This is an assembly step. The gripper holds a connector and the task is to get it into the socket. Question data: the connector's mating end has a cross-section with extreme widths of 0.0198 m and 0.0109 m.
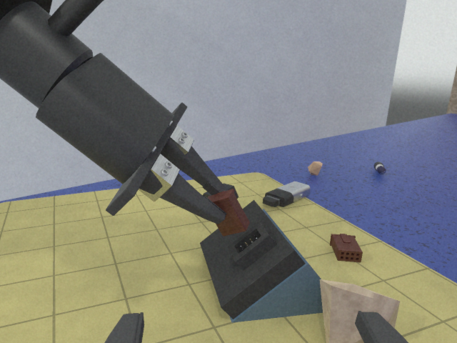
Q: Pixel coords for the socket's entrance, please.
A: [247, 240]
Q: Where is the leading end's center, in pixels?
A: [236, 229]
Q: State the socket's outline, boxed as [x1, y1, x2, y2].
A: [234, 228, 261, 253]
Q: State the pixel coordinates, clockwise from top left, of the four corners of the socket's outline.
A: [234, 245], [256, 228], [261, 235], [238, 253]
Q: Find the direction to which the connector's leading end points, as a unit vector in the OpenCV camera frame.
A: [0.48, 0.84, 0.26]
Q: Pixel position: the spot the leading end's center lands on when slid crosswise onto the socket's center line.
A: [240, 232]
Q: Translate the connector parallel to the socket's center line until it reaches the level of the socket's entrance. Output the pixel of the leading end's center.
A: [243, 237]
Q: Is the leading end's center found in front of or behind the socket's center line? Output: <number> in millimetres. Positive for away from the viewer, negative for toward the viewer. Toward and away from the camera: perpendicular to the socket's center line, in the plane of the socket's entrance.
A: 6.7
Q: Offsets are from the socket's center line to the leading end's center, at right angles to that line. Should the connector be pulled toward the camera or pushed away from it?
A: pulled
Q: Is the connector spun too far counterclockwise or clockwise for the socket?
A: Clockwise
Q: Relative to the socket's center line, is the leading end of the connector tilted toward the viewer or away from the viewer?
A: Toward
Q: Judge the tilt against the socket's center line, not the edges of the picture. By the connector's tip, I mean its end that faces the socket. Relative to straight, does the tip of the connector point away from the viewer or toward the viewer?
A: toward
